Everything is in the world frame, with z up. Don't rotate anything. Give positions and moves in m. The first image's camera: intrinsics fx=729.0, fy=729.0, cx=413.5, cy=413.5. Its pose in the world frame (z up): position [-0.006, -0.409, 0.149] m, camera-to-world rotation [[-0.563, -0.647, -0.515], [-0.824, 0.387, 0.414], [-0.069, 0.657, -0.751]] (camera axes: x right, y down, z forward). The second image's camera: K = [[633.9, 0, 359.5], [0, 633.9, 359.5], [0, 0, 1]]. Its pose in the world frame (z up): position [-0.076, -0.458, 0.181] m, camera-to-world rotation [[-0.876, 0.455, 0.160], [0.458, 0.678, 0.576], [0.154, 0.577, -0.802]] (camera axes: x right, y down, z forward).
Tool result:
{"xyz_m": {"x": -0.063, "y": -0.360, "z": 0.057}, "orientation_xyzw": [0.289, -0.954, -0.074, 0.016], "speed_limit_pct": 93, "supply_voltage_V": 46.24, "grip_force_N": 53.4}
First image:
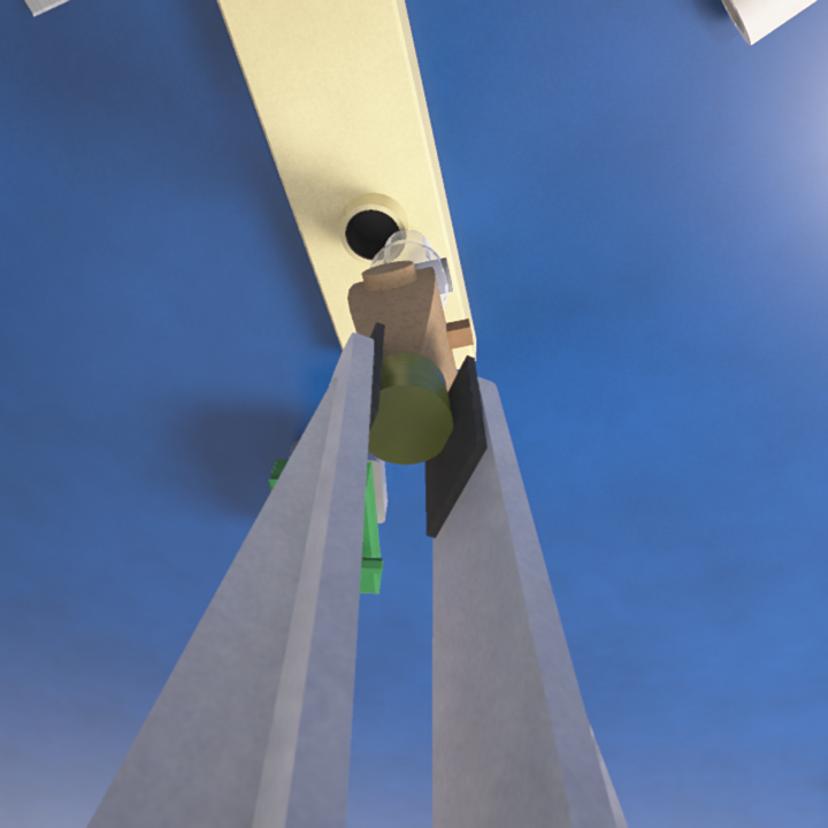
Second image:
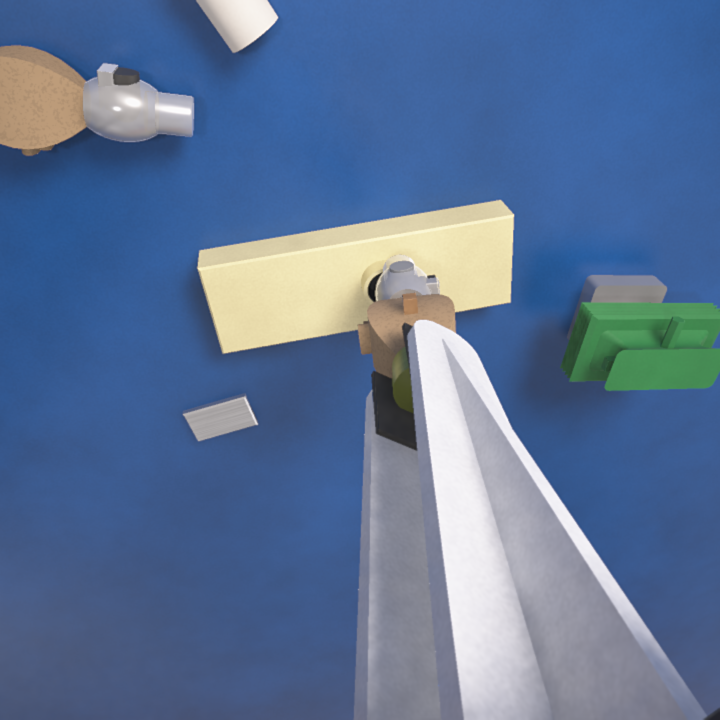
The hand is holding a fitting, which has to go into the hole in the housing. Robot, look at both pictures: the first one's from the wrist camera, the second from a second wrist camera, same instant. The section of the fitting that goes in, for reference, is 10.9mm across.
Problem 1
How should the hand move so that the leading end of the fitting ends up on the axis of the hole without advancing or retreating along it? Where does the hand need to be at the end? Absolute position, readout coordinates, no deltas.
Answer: {"x": -0.056, "y": -0.355, "z": 0.057}
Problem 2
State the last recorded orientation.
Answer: [0.289, -0.954, -0.074, 0.016]
